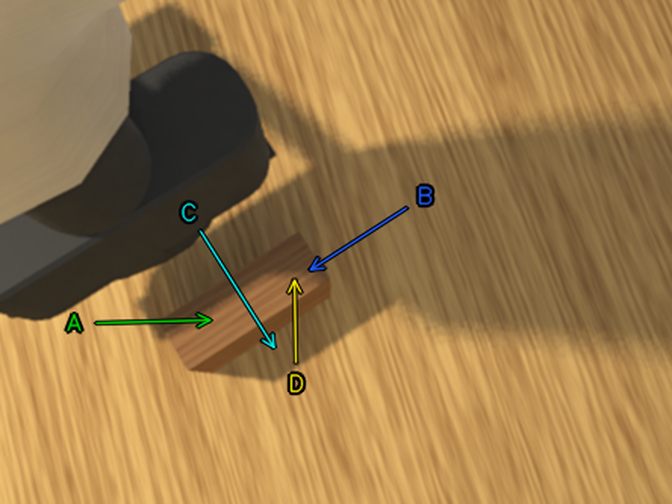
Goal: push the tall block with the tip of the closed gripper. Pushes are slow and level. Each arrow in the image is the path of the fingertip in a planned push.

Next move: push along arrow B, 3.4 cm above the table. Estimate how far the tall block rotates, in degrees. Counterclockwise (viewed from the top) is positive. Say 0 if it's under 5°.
0
